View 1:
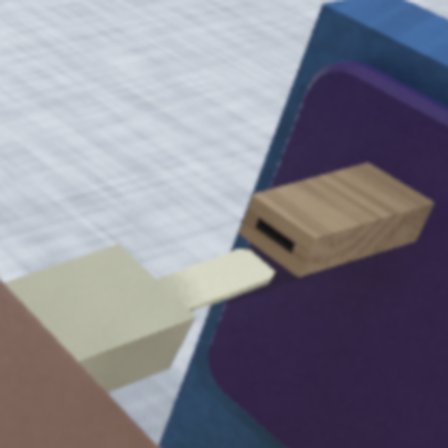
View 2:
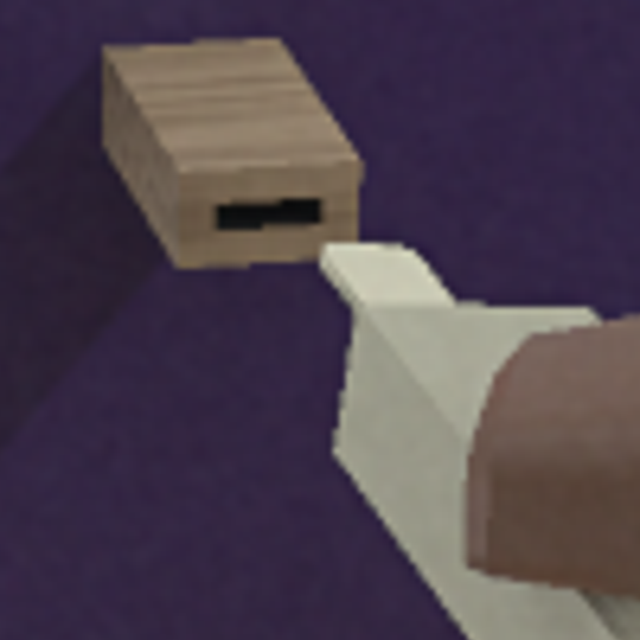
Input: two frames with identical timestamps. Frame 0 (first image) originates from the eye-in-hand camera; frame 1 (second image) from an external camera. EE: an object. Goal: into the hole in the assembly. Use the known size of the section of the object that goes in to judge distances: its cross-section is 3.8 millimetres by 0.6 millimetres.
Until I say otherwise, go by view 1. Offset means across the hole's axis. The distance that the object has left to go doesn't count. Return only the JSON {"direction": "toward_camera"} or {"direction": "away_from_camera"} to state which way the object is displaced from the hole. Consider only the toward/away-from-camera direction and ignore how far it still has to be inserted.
{"direction": "toward_camera"}
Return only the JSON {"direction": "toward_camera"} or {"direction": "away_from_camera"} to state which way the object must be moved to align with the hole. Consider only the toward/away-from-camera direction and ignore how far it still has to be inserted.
{"direction": "away_from_camera"}
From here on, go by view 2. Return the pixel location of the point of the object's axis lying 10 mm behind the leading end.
(440, 352)
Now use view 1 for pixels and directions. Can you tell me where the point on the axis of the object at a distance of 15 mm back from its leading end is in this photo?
(121, 313)
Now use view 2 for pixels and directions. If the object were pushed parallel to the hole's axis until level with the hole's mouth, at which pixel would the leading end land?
(335, 211)
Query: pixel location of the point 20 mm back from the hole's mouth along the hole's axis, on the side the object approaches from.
(398, 415)
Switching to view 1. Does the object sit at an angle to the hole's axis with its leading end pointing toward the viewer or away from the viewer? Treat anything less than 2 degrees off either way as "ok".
ok
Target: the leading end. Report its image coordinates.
(260, 263)
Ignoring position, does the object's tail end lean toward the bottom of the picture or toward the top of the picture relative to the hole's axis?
Down
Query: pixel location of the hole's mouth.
(274, 235)
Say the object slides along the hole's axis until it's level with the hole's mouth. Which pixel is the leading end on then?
(297, 252)
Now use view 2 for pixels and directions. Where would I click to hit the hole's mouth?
(269, 214)
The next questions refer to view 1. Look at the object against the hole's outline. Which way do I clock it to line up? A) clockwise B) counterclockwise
B
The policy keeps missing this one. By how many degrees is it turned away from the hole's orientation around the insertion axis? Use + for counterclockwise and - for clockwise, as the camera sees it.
-7°
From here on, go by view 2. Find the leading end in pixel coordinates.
(360, 249)
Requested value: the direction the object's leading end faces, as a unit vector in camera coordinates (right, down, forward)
[-0.28, -0.41, 0.87]
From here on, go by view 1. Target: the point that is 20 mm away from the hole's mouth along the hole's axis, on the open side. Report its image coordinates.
(85, 290)
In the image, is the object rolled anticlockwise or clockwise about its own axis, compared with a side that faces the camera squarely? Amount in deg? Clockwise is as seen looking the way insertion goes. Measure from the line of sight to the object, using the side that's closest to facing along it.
33 degrees anticlockwise
